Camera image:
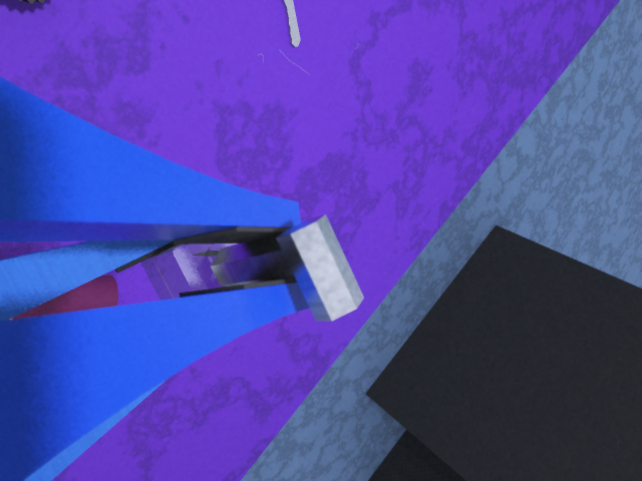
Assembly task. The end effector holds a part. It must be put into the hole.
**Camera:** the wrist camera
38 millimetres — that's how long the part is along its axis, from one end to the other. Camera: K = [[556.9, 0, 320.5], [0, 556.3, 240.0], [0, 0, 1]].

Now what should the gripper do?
It's lined up and straight, so slide it straight in.
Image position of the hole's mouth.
(220, 269)
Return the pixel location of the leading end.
(229, 267)
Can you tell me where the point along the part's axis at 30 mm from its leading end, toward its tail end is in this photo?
(303, 252)
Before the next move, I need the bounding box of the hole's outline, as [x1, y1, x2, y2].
[200, 249, 239, 289]
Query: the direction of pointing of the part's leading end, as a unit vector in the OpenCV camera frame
[-0.57, 0.13, 0.81]
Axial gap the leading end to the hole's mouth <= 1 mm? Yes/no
no
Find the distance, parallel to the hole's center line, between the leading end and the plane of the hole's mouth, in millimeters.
4.4 mm
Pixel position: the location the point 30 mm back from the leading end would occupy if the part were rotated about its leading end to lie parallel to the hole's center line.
(303, 252)
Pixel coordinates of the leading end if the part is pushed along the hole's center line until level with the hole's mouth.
(220, 269)
